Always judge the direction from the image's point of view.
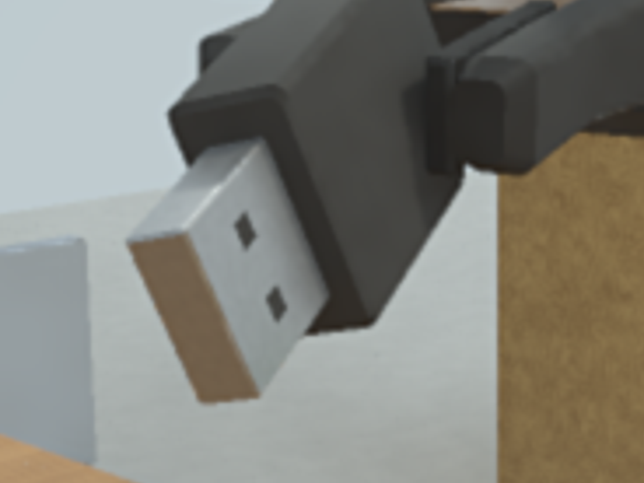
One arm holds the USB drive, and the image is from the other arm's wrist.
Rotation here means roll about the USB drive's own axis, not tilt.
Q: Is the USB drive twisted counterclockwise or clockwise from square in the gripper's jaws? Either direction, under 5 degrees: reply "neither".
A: Counterclockwise
